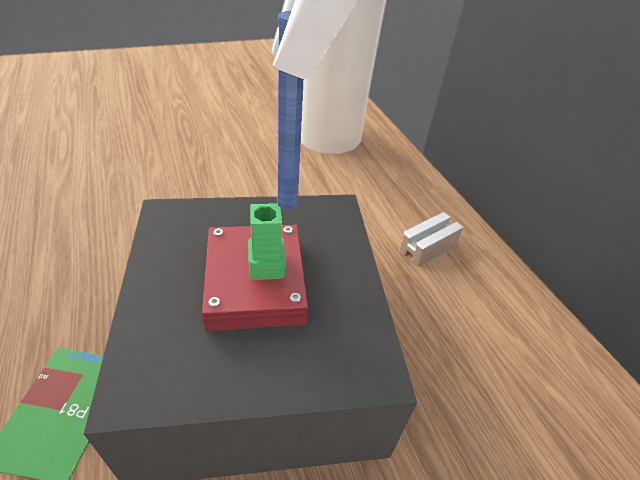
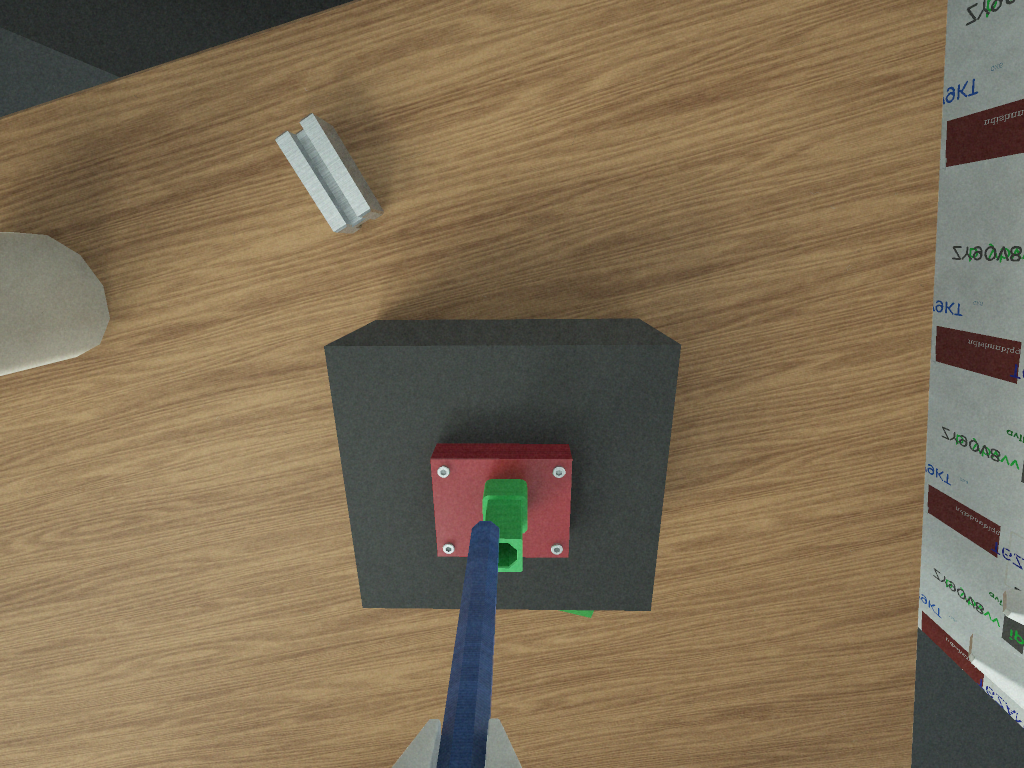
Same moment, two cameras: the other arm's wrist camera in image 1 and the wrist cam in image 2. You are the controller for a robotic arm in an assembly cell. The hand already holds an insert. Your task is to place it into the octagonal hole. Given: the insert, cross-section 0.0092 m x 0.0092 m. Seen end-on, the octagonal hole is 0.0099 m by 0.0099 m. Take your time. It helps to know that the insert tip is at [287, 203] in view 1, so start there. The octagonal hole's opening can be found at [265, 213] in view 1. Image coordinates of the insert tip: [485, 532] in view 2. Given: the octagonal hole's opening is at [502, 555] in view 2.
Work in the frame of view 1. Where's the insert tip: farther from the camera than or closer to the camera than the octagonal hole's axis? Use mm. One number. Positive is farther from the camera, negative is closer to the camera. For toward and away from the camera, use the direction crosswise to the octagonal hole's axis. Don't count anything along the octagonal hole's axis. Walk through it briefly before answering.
View 1: tip at [287, 203], octagonal hole at [265, 213]
View 2: tip at [485, 532], octagonal hole at [502, 555]
Let g be the gap along the axis, d the offset away from view 1's camera, and s the offset to the right in view 1
s ≈ 10.1 mm
In view 1 it looks 4.8 mm out along the axis: 0.76 g + 0.65 d - 0.02 s = 4.8
In view 2 it looks -6.2 mm across the axis (right is positive): -1.0 d - 0.01 s = -6.2
Solving: g = 1.4 mm, d = 6.1 mm
Answer: +6.1
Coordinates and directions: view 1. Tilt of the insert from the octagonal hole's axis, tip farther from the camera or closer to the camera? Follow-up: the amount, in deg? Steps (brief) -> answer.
Tip at [287, 203]
50 mm back along its center line: [290, 105]
If it were straight, that would be at [289, 103]
The difference has a component of 1.1 px closer to the camera
At about 1.21 px/mm, that's 1.1 / 1.21 = 0.9 mm
Its rear end leans asin(0.9 / 50) = 1° that way, so its tip points farther from the camera
Answer: 1° farther
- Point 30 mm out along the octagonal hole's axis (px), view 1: [264, 158]
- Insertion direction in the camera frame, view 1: [-0.07, 0.72, 0.69]
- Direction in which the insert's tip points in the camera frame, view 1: [-0.07, 0.70, 0.71]
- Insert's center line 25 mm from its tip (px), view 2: [480, 589]
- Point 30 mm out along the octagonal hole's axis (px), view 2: [498, 628]
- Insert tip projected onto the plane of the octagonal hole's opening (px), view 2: [486, 530]
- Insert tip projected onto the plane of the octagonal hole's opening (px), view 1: [287, 205]
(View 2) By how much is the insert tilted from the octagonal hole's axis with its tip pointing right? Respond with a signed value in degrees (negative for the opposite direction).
-1
